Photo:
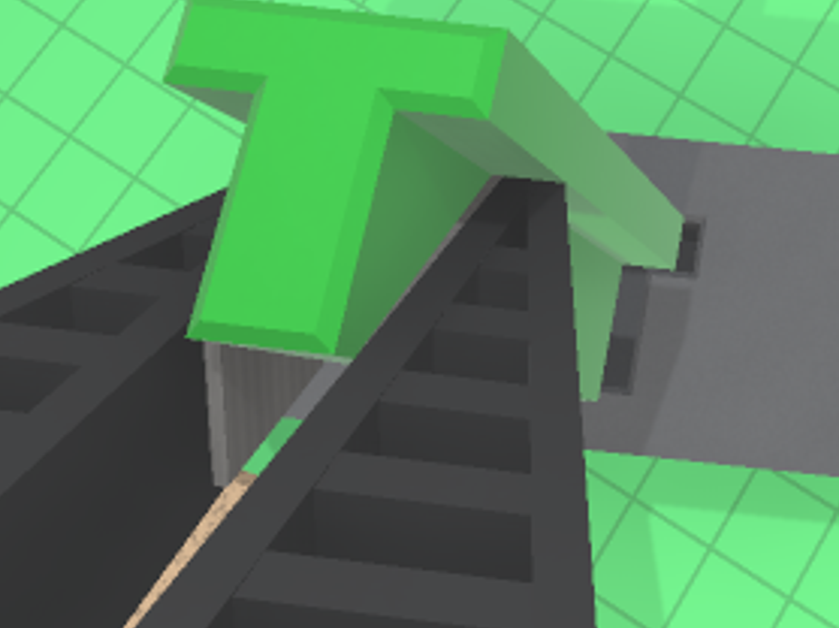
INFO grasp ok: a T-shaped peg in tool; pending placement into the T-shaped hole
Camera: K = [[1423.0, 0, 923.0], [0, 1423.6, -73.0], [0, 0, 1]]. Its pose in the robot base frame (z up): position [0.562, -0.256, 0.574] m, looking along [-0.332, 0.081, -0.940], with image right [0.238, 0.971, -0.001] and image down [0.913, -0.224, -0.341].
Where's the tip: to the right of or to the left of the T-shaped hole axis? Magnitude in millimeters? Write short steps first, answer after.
Tip at [578, 300], T-shaped hole at [604, 297]
Gap along the axis ≈ 25.6 mm
Pushed straight in, it lands at [617, 316]
Its miss has a component of 14.3 px to the right
Scale that way ≈ 6.7 px/mm
Offset = 14.3 / 6.7 = 2.1 mm
=> Right, 2.1 mm

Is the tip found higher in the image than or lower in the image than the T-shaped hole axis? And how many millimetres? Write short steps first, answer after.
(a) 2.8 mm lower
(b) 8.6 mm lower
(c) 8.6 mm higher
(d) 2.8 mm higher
Tip at [578, 300], T-shaped hole at [604, 297]
Gap along the axis ≈ 25.6 mm
Pushed straight in, it lands at [617, 316]
Its miss has a component of 19.6 px toward the bottom of the picture
Scale that way ≈ 6.93 px/mm
Offset = 19.6 / 6.93 = 2.8 mm
=> a

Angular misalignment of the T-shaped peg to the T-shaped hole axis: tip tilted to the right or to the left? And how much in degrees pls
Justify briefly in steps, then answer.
Tip at [578, 300]
50 mm back along its center line: [469, 249]
If it were straight, that would be at [462, 252]
The difference has a component of 6.8 px to the right
At about 10.1 px/mm, that's 6.8 / 10.1 = 0.7 mm
Its back end leans asin(0.7 / 50) = 1° that way, so its tip points to the left
=> Left, 1 deg

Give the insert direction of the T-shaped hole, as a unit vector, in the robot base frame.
[0.00, 0.00, -1.00]

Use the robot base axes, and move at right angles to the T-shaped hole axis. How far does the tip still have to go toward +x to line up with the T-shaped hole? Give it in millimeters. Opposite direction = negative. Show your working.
Move to the right ≈ -2.1 mm, along [0.24, 0.97, 0.00]
Move toward the bottom of the picture ≈ -2.8 mm, along [0.97, -0.24, 0.00]
x: -2.1 × 0.24 + -2.8 × 0.97 = -3.2 mm
=> -3.2

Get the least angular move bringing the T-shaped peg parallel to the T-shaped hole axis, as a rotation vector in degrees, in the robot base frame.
[1, 0, 0]
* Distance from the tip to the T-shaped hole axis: 3.5 mm
